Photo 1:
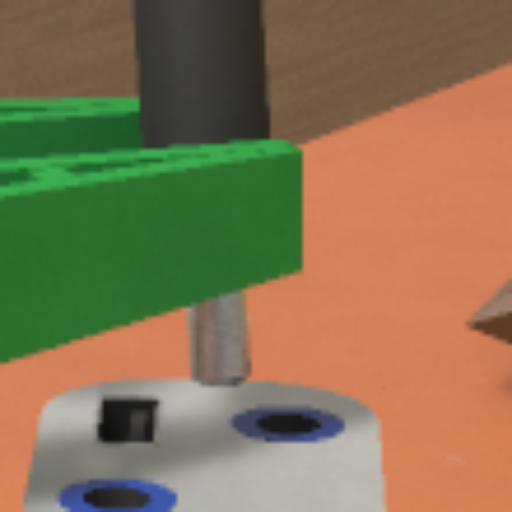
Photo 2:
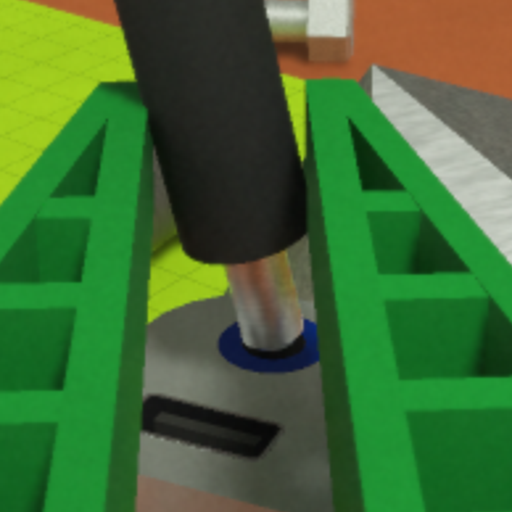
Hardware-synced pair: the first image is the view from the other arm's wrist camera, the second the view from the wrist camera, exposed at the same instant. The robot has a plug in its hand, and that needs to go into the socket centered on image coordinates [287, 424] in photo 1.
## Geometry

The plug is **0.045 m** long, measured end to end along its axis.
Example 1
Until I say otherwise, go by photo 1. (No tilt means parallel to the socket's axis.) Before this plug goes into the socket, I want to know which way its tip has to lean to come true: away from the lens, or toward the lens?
Away from the lens
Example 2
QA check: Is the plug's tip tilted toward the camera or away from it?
The tip is tilted 10.9° toward the camera.
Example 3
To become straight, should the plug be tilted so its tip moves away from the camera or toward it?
It should be tilted so its tip moves away from the camera.
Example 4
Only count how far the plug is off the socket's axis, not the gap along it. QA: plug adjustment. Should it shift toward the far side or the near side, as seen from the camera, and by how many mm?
Far side, 3 mm
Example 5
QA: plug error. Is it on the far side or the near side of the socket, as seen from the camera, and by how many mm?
Near side, 3 mm
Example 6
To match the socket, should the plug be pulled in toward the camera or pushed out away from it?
Pushed out
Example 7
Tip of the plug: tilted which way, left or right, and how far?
5.2° to the right
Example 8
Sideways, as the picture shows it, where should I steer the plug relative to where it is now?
Further right
